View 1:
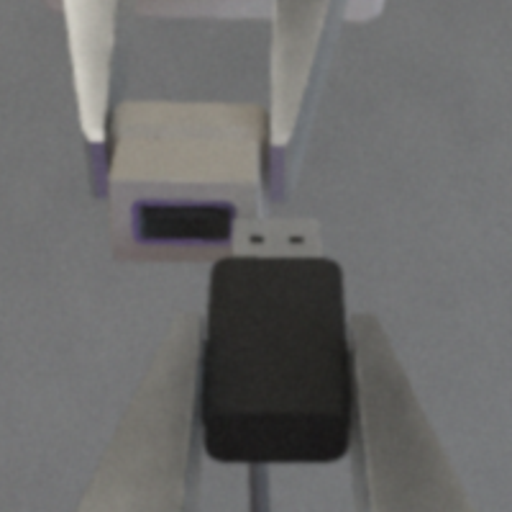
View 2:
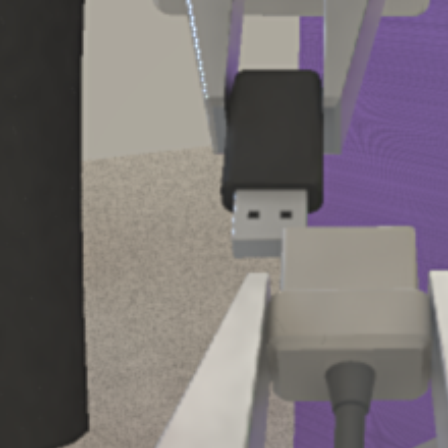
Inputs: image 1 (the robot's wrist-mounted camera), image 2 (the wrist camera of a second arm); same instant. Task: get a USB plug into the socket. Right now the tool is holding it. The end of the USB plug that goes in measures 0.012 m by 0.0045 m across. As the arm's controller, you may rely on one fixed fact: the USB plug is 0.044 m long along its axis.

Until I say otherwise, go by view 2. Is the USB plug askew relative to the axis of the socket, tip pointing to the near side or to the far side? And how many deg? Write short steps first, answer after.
Tip at (269, 249)
30 mm back along its center line: (275, 131)
If it were straight, that would be at (275, 124)
The difference has a component of 6.8 px to the far side
At about 4.18 px/mm, that's 6.8 / 4.18 = 1.6 mm
Its rear end leans asin(1.6 / 30) = 3° that way, so its tip points to the near side
Answer: 3° to the near side
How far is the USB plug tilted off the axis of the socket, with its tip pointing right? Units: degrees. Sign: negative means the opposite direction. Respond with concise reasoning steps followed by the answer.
Tip at (269, 249)
30 mm back along its center line: (275, 131)
If it were straight, that would be at (275, 124)
The difference has a component of 0.2 px left
At about 5.56 px/mm, that's 0.2 / 5.56 = 0.0 mm
Its rear end leans asin(0.0 / 30) = 0° that way
Answer: 0
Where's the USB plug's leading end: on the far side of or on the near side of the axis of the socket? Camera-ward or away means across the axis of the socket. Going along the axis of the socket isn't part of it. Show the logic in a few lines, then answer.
View 2: tip at (269, 249), socket at (349, 253)
View 1: tip at (276, 231), socket at (184, 222)
Let g be the gap along the axis, d the offset away from view 2's camera, and s the offset to the right in view 2
s ≈ -12.9 mm
In view 2 it looks 0.8 mm out along the axis: 0.75 g - 0.66 d - 0.03 s = 0.8
In view 1 it looks -0.6 mm out along the axis: 0.48 g + 0.86 d + 0.17 s = -0.6
Solving: g = 1.5 mm, d = 1.0 mm
Answer: far side
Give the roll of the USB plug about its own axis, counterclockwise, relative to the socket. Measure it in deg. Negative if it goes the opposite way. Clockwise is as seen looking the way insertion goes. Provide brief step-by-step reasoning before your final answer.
Across its tip, its midline runs from (232, 249) to (306, 249)
Matched to the socket, that would run from (232, 249) to (306, 248)
So it's rolled about 1° counterclockwise
Answer: +1
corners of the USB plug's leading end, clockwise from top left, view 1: (233, 217), (319, 218), (319, 245), (233, 245)
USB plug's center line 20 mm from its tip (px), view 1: (276, 315)
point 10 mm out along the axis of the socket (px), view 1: (179, 258)
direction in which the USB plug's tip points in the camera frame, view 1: [-0.03, -0.62, 0.79]
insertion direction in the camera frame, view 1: [-0.03, -0.57, 0.82]
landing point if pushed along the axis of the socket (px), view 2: (269, 255)
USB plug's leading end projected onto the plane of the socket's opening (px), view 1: (276, 226)
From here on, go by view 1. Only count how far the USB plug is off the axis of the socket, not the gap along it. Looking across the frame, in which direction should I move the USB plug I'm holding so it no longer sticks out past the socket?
To the left.
